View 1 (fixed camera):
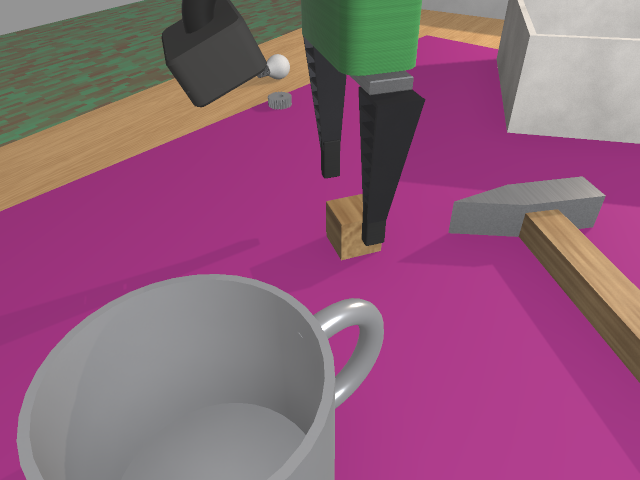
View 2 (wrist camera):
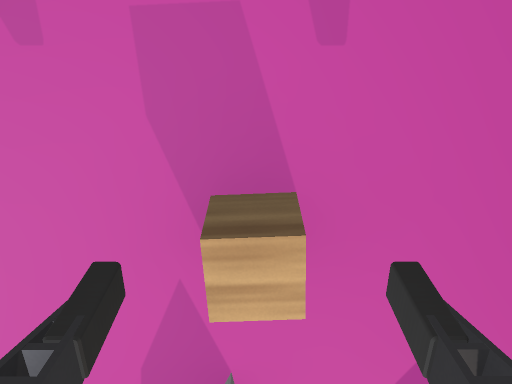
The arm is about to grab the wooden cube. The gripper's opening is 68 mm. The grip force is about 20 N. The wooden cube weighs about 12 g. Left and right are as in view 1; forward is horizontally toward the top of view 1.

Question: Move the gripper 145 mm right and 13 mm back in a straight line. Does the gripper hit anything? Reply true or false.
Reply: false
